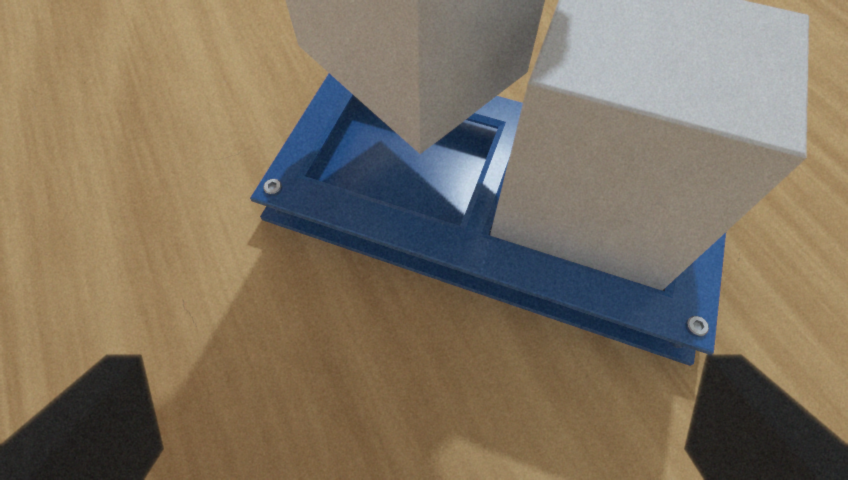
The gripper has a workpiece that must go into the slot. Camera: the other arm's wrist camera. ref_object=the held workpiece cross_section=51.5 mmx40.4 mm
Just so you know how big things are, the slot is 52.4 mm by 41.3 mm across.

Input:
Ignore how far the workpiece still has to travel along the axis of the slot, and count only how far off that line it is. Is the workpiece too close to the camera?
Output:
No.
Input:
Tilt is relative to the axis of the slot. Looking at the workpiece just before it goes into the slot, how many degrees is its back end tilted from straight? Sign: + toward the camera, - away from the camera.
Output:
+2°
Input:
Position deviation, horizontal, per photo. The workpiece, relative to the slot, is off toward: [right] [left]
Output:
Right
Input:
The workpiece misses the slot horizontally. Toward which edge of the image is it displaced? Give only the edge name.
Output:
right
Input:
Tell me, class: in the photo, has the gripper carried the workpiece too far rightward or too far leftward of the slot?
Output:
It has carried it too far rightward.
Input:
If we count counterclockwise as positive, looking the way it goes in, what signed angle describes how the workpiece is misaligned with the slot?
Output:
-27°
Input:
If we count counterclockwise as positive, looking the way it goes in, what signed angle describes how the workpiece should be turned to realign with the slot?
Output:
27°
